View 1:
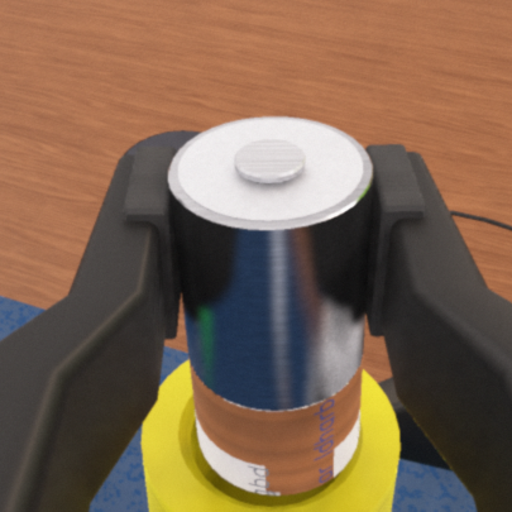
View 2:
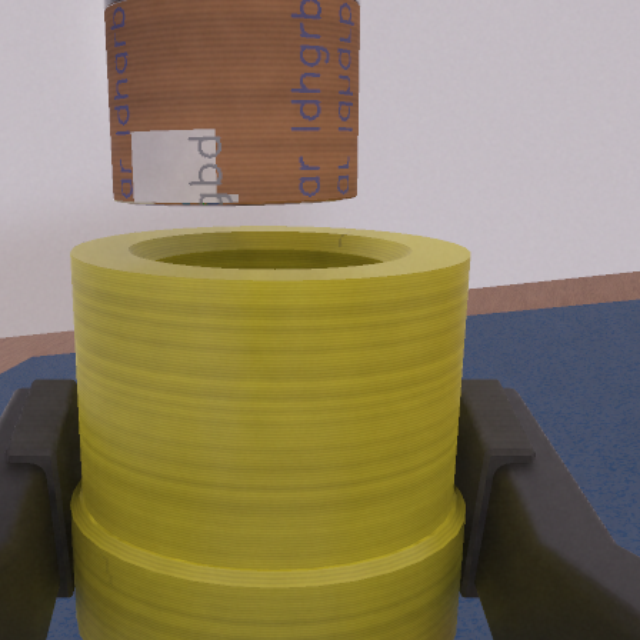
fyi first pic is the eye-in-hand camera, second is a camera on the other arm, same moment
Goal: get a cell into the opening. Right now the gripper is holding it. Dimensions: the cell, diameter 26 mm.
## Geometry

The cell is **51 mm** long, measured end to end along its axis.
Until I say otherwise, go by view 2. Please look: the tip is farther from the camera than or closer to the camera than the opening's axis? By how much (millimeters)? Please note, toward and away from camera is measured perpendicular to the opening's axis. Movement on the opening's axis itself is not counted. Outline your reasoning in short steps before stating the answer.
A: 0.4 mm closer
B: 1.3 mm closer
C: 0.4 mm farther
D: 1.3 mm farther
View 2: tip at (235, 200), opening at (269, 247)
View 1: tip at (278, 425), opening at (270, 427)
Let g be the gap along the axis, d the offset away from view 2's camera, and s the offset to the right in view 2
s ≈ -3.7 mm
In view 2 it looks 5.0 mm out along the axis: 0.99 g + 0.13 d = 5.0
In view 1 it looks 1.2 mm across the axis (right is positive): -1.0 d + 0.02 s = 1.2
Solving: g = 5.2 mm, d = -1.3 mm
Answer: B
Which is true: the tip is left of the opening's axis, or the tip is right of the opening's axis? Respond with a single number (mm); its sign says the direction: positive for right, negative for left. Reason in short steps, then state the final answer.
Tip at (235, 200), opening at (269, 247)
Gap along the axis ≈ 5.2 mm
Pushed straight in, it lands at (235, 249)
Its miss has a component of 33.9 px left
Scale that way ≈ 9.1 px/mm
Offset = 33.9 / 9.1 = 3.7 mm
Answer: -3.7
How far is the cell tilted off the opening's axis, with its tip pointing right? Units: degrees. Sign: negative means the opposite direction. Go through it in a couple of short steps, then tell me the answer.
Tip at (235, 200)
10 mm back along its center line: (233, 102)
If it were straight, that would be at (235, 102)
The difference has a component of 1.6 px left
At about 9.56 px/mm, that's 1.6 / 9.56 = 0.2 mm
Its tail end leans asin(0.2 / 10) = 1° that way, so its tip points right
Answer: 1
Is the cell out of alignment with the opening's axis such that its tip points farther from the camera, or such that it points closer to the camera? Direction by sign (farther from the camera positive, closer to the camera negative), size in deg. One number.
-2
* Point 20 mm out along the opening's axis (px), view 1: (271, 341)
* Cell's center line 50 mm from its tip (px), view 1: (270, 164)
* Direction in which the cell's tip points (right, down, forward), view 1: [0.04, 0.84, 0.55]
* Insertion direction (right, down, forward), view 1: [0.00, 0.85, 0.53]
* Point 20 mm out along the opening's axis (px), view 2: (271, 55)
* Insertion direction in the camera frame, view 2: [0.00, 0.96, 0.28]
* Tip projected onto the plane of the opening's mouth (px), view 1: (277, 446)
